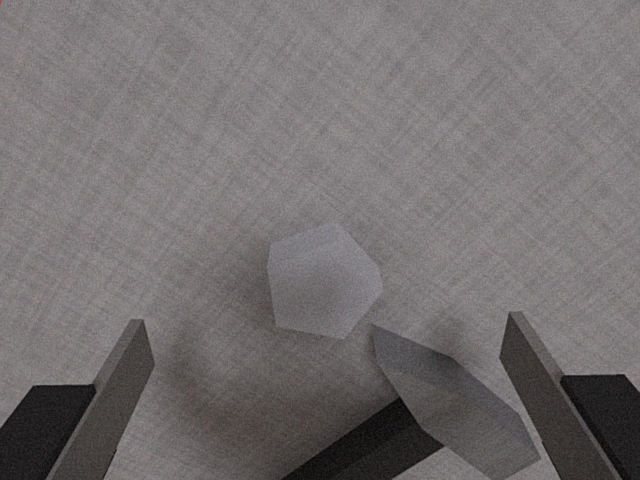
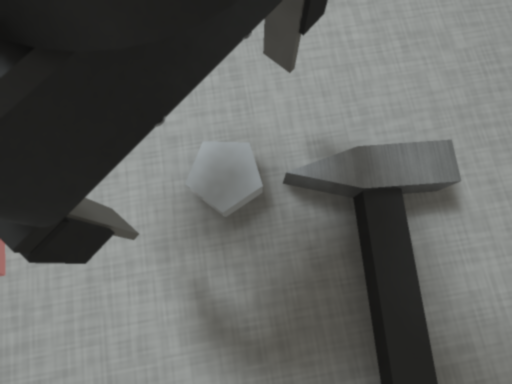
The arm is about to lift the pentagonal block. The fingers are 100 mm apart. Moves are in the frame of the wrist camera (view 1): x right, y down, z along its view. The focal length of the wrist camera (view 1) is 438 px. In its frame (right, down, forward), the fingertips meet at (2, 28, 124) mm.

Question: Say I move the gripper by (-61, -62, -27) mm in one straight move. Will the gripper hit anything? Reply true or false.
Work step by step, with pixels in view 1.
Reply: Path of the gripper's tip: (326, 337) to (54, 86)
Height above the table: 50 mm to 46 mm
Nothing is in the way.
Answer: false
